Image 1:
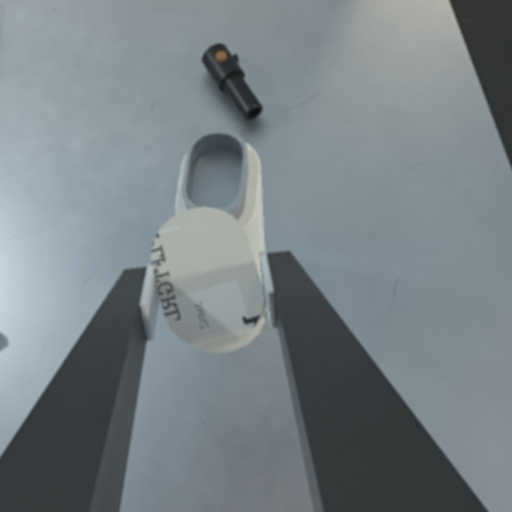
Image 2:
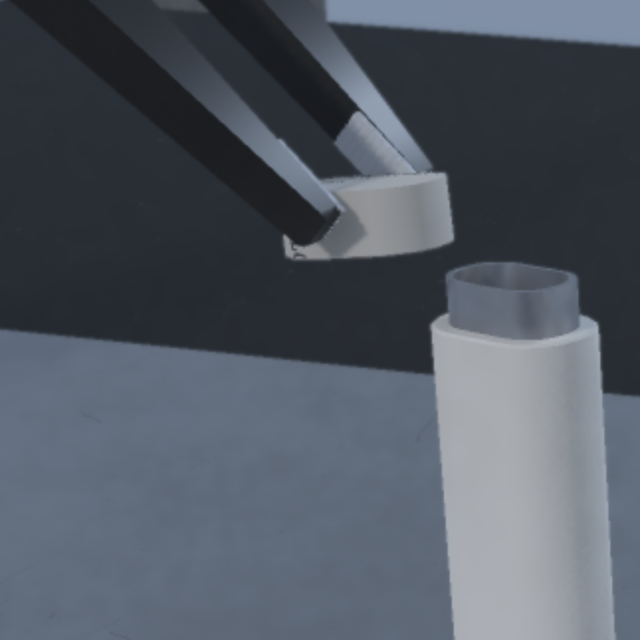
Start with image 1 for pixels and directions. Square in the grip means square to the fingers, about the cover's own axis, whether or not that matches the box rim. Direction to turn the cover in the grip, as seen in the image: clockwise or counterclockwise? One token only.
clockwise
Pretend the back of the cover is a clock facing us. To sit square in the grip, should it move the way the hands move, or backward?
It should move the way the hands move, 10.1°.
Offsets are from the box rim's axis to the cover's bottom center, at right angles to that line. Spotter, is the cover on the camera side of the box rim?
Yes
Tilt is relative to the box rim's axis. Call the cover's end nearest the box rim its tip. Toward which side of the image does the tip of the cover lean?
Right
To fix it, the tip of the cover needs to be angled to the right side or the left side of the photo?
It needs to be angled to the left side.
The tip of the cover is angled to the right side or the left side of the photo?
It is angled to the right side.
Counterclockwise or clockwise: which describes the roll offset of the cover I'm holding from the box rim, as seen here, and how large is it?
Counterclockwise, 21.7°.
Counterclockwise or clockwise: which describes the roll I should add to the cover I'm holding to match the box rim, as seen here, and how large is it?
Clockwise, 21.7°.
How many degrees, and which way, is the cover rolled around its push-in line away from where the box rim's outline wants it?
21.7° counterclockwise.
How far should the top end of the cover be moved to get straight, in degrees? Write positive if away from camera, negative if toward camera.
+5.0°
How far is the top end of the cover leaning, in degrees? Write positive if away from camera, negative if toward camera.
-5.0°
